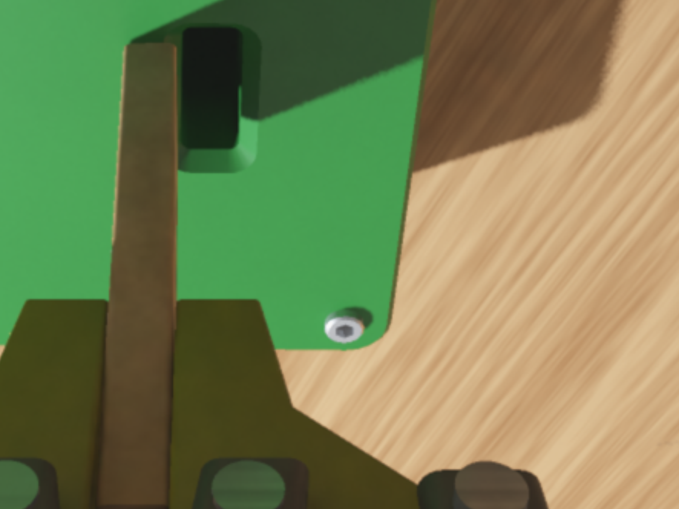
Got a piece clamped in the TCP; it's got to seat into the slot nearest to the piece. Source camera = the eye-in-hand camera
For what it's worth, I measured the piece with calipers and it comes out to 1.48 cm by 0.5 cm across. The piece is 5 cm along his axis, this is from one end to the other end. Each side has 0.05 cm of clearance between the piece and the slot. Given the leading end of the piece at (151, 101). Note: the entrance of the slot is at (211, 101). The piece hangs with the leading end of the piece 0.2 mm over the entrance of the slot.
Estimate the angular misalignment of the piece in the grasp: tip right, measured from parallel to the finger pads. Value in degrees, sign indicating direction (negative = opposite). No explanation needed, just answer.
-1
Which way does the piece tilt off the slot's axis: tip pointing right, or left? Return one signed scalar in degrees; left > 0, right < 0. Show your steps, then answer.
Tip at (151, 101)
30 mm back along its center line: (143, 343)
If it were straight, that would be at (137, 341)
The difference has a component of 5.8 px right
At about 12.38 px/mm, that's 5.8 / 12.38 = 0.5 mm
Its back end leans asin(0.5 / 30) = 1° that way, so its tip points left
Final answer: 1
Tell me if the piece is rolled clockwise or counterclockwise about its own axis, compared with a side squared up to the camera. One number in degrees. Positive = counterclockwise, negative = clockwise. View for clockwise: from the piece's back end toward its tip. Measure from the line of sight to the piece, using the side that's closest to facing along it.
3
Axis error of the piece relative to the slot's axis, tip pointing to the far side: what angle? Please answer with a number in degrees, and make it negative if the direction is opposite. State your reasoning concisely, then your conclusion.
Tip at (151, 101)
30 mm back along its center line: (143, 343)
If it were straight, that would be at (137, 341)
The difference has a component of 2.1 px to the far side
At about 8.22 px/mm, that's 2.1 / 8.22 = 0.3 mm
Its back end leans asin(0.3 / 30) = 1° that way, so its tip points to the near side
Final answer: -1
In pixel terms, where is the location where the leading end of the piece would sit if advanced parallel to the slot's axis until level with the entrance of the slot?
(151, 99)
